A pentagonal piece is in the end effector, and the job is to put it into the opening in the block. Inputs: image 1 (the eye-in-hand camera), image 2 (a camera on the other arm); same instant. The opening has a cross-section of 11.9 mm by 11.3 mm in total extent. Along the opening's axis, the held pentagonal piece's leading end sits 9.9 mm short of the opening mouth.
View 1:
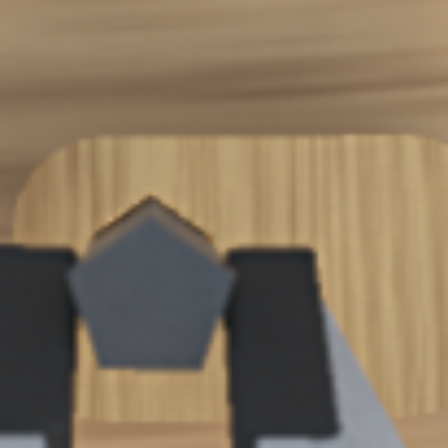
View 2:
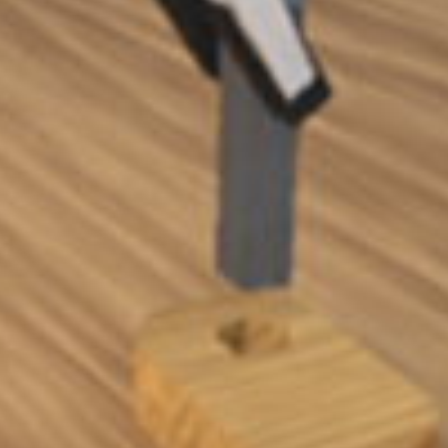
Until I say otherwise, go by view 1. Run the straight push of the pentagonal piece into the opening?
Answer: Yes. It's lined up and straight, so slide it straight in.

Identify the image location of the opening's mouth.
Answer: [150, 257]

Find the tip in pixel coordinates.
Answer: [151, 264]

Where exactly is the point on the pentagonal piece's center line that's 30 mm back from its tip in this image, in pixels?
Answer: [151, 290]

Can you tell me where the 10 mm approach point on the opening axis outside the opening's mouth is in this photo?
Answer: [150, 263]

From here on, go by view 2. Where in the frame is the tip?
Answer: [257, 274]

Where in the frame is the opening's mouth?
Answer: [255, 336]

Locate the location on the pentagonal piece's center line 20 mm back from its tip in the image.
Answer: [262, 140]

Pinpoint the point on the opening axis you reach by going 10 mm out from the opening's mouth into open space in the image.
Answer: [257, 273]

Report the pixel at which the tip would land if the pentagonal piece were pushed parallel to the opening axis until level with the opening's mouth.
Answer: [254, 336]

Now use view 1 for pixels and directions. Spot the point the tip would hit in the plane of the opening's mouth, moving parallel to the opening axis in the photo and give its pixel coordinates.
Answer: [151, 258]

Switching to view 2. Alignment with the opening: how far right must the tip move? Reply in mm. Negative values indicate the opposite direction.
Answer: 0

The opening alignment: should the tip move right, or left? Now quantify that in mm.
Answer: 0 mm
